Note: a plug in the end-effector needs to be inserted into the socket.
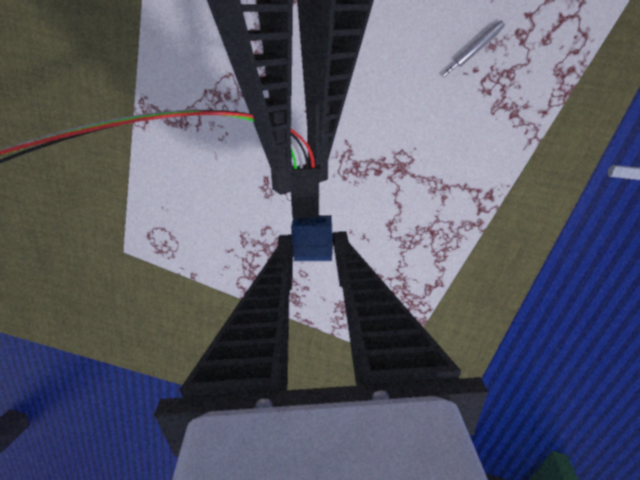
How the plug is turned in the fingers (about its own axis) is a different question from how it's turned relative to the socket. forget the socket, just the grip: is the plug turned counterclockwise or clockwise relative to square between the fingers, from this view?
clockwise
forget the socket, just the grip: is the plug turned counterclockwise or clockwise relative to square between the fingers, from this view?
clockwise
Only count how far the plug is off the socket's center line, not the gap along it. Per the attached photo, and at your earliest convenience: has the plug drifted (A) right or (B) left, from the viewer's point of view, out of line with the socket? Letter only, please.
B
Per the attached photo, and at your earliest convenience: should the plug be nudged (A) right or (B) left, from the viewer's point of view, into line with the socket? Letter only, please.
A
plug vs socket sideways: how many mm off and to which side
3 mm, left
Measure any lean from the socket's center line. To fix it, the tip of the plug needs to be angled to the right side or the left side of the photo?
It needs to be angled to the right side.
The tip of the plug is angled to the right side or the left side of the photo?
It is angled to the left side.
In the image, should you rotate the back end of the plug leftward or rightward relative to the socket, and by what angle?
Leftward, 3°
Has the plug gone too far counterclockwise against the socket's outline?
Yes
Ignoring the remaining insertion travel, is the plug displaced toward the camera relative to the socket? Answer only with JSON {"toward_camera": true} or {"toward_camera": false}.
{"toward_camera": false}
